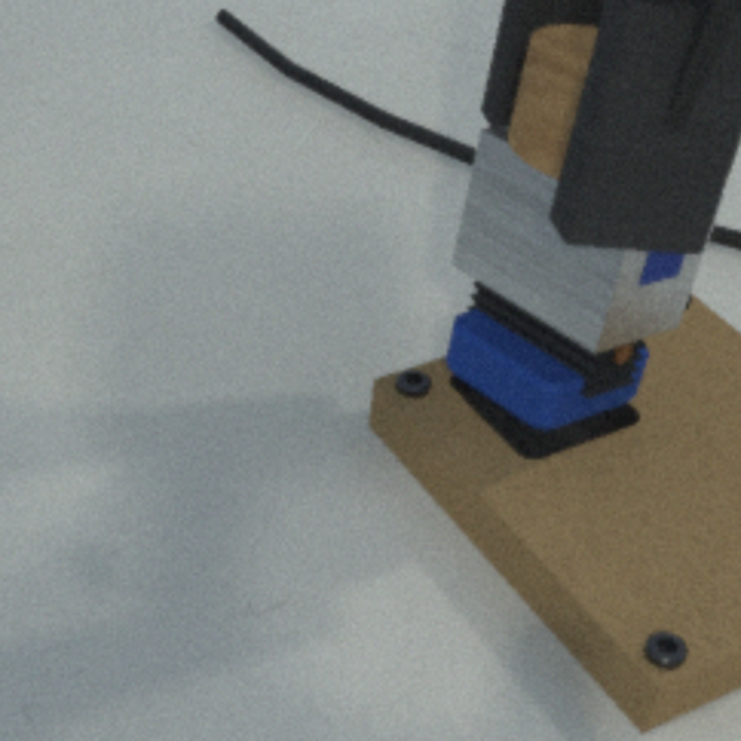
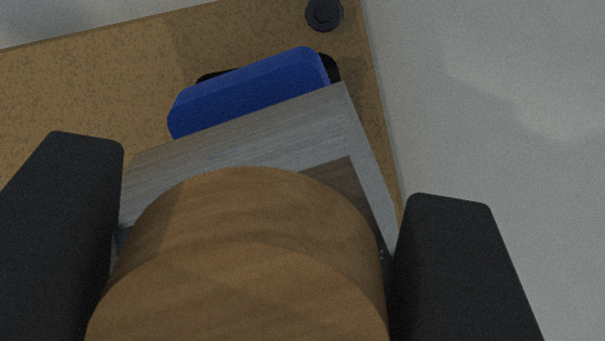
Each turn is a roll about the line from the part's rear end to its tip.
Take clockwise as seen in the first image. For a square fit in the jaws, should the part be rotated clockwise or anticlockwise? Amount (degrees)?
clockwise, 30.7°

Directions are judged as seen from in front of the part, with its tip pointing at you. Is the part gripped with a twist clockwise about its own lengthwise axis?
yes

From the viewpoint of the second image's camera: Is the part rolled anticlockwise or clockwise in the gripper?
anticlockwise
